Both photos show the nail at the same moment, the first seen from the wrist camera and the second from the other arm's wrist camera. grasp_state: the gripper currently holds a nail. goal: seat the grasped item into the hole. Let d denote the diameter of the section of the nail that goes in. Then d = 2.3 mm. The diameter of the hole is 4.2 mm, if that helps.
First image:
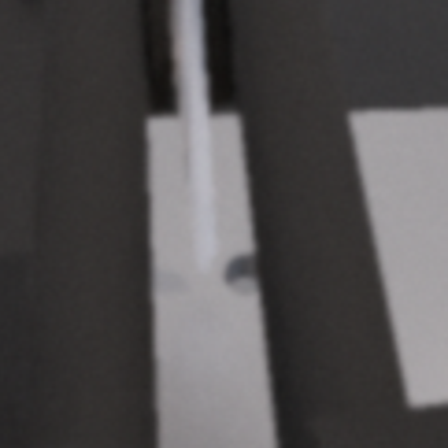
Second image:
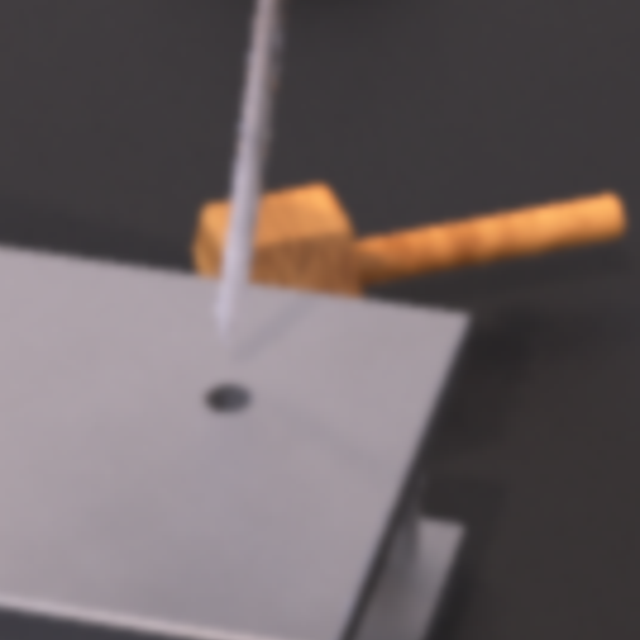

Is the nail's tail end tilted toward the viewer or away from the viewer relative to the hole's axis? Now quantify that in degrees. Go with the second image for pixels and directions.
Away, 1°
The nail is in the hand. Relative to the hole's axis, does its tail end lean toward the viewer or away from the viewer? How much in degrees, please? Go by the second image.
Away, 1°
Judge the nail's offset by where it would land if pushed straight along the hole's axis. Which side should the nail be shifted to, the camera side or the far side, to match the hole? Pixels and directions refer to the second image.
The camera side, 4 mm.
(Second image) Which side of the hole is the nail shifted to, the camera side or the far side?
The far side, 4 mm.
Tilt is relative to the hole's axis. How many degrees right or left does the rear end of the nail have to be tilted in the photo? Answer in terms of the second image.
8° left.
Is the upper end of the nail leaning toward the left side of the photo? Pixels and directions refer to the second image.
No
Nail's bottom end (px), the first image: (204, 272)
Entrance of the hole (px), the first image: (246, 274)
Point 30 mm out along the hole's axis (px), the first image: (258, 91)
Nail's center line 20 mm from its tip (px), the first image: (194, 128)
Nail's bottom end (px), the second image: (226, 344)
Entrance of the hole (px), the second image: (228, 398)
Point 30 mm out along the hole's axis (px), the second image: (218, 98)
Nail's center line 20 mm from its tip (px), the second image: (253, 146)
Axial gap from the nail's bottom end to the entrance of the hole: 3 mm
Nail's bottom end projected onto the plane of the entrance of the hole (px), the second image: (227, 371)
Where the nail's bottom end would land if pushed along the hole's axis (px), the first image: (204, 288)
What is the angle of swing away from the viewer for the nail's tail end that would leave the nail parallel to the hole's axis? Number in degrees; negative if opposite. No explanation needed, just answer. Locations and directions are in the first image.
-7
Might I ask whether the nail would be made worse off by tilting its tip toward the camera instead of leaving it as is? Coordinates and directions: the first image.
Yes
